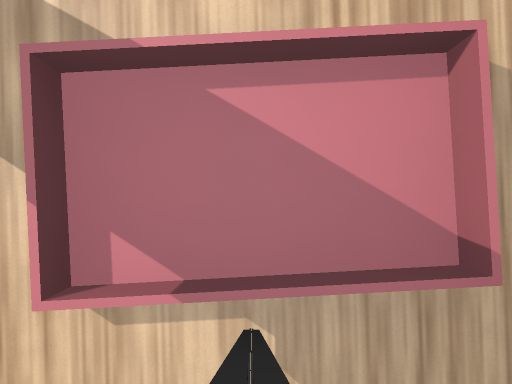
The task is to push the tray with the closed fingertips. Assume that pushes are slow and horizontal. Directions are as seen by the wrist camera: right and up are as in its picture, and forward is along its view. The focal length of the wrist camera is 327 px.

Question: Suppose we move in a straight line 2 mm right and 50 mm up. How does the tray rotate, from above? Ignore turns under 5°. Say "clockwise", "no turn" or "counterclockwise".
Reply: no turn

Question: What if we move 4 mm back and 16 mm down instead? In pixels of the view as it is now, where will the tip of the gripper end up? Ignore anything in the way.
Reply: (251, 382)

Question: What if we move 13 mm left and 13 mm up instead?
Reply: (222, 314)

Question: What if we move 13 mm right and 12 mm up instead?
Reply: (281, 315)
